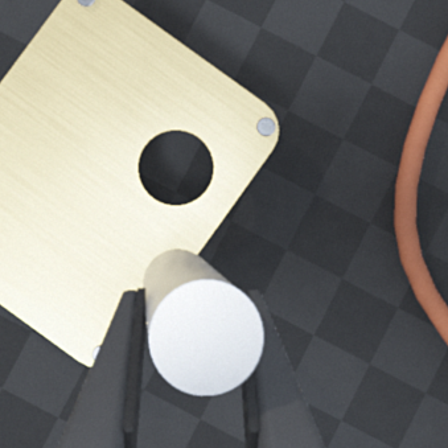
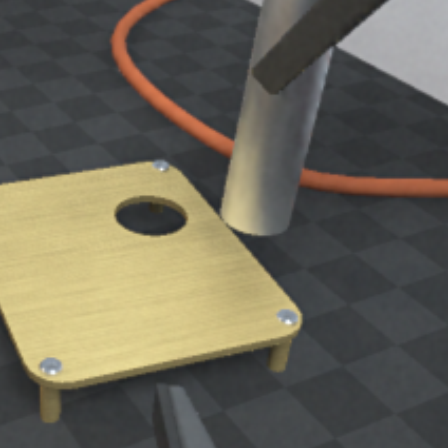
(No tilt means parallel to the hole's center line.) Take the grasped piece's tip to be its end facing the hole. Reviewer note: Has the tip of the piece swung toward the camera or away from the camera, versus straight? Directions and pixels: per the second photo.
The tip has swung 4° toward the camera.

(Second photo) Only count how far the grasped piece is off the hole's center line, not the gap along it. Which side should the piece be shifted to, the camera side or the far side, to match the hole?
The far side, 13 mm.

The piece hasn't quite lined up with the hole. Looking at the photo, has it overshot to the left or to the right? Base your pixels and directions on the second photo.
It has overshot to the right.

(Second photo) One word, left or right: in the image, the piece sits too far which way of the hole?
right

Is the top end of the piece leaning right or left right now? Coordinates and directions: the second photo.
Right
